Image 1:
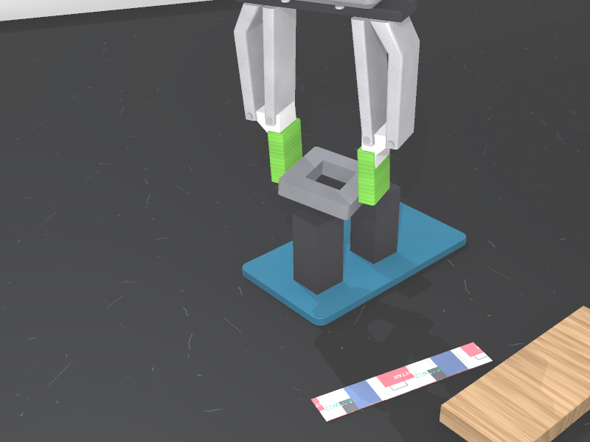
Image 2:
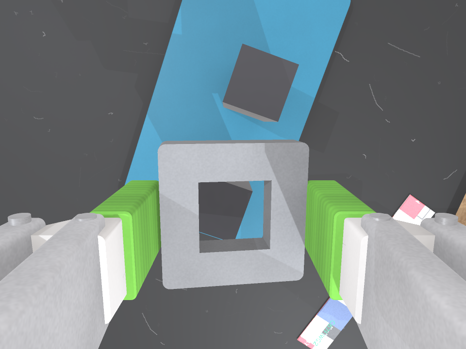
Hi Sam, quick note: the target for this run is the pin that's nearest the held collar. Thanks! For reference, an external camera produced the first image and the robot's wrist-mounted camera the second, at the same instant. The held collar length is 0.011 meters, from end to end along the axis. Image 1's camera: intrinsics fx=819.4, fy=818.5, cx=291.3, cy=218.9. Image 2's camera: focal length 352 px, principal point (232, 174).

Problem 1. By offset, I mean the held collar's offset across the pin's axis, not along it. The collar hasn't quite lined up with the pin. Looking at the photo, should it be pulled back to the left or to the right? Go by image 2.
It should be pulled back to the left.
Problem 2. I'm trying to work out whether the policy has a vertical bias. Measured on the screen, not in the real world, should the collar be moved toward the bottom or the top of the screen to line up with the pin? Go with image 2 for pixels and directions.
Bottom
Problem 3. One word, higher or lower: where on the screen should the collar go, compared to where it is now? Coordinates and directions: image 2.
lower
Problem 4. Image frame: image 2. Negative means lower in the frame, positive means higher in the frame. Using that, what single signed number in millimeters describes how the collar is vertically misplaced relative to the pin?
+5 mm
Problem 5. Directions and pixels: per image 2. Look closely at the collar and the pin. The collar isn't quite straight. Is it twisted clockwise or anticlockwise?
anticlockwise
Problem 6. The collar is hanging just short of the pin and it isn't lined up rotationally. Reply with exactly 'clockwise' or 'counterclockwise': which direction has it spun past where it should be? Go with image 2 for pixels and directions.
counterclockwise
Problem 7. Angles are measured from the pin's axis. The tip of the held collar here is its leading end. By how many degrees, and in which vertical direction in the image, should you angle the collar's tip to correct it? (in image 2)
2° down
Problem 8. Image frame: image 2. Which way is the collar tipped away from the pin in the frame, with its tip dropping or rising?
rising
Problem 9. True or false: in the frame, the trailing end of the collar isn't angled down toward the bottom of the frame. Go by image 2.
False
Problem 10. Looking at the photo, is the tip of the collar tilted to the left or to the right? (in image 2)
To the left.
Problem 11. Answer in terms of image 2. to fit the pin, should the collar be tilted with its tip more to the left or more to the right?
right
